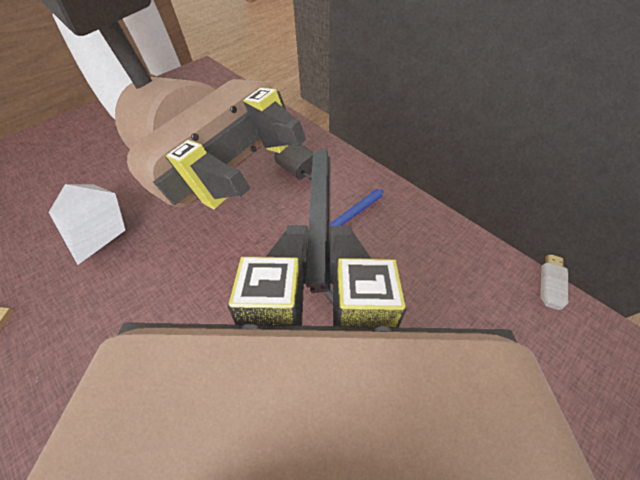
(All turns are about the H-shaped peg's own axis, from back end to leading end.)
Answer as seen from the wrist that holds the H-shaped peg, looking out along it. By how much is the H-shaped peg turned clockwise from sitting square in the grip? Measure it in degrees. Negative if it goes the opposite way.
-18
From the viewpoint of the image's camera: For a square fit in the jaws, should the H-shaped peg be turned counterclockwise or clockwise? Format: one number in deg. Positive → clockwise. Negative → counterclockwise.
+18
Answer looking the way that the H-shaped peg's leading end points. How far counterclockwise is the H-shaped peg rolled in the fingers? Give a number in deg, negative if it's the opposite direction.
+18
